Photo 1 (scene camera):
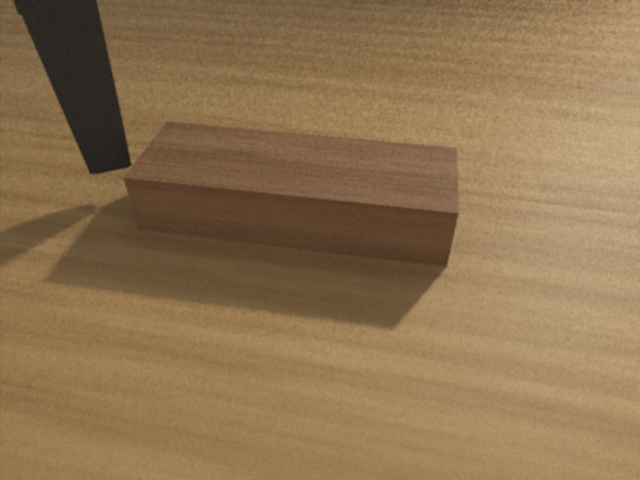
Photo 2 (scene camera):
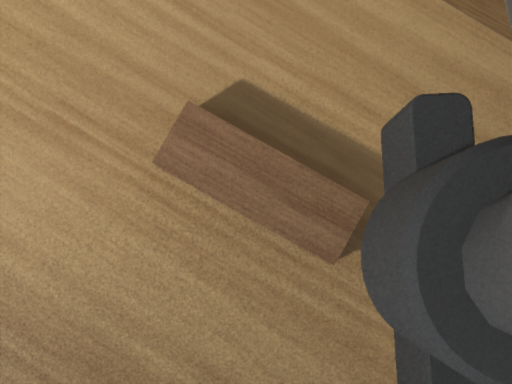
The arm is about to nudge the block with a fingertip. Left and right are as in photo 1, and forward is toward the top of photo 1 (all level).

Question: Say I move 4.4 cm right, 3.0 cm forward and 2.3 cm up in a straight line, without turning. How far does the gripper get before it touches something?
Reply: About 1.6 cm
